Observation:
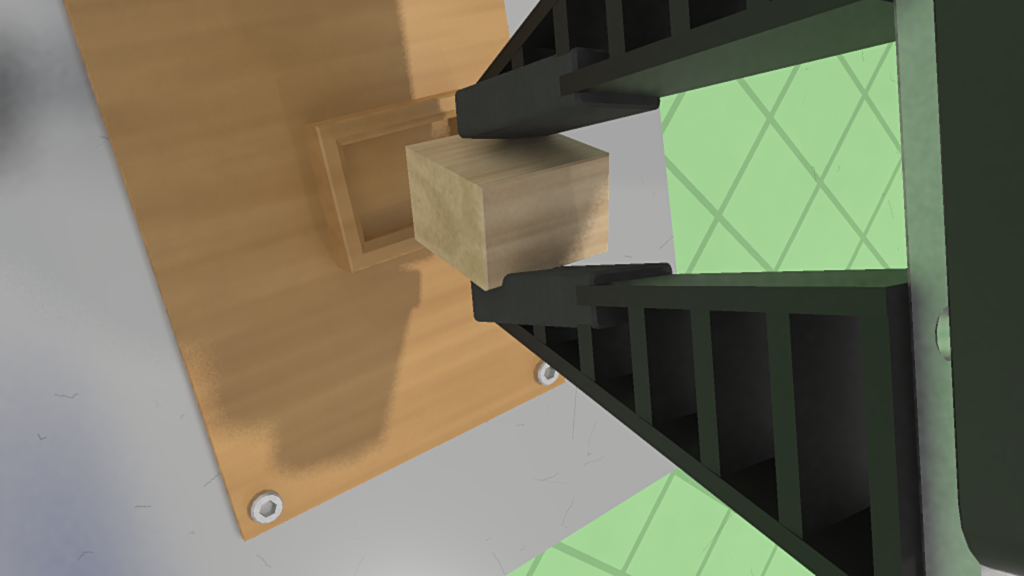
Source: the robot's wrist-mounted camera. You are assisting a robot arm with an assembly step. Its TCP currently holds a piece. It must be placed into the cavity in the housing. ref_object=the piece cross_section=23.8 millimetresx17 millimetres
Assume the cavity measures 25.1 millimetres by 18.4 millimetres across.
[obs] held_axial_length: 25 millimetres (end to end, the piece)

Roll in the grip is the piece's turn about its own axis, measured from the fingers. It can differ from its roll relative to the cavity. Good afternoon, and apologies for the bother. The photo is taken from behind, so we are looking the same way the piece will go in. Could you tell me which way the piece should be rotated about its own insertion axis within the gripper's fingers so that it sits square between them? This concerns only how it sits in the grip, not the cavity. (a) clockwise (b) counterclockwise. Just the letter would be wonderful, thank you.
a
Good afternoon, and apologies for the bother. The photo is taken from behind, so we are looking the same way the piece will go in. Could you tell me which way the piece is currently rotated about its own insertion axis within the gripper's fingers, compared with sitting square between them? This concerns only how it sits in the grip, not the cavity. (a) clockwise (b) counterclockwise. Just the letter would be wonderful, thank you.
b
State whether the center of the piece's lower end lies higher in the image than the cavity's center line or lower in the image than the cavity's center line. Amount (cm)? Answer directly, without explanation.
0.12 cm higher
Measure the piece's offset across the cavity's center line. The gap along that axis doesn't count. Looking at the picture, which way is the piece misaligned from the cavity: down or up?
Up
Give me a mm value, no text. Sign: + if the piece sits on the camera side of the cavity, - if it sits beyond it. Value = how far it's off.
-2.9
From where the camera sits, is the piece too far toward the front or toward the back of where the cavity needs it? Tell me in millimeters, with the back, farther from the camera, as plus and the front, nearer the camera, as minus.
+2.9 mm
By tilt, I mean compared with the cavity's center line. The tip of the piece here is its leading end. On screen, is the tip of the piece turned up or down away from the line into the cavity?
up
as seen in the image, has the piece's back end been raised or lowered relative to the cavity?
it's been lowered.
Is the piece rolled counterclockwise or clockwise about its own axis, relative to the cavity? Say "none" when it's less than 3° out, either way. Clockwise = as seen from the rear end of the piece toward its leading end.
none
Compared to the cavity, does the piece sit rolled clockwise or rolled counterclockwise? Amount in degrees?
1° clockwise
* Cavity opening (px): (416,178)
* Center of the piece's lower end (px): (469,178)
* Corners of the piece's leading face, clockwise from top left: (404,145), (523,119), (526,207), (414,238)
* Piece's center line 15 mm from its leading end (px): (514,202)
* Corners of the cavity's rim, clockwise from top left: (345,145), (462,116), (479,206), (368,243)
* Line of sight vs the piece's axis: 34°
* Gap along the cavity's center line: 1.40 cm
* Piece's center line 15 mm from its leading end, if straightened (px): (518,185)
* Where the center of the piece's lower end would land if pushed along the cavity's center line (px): (430,173)
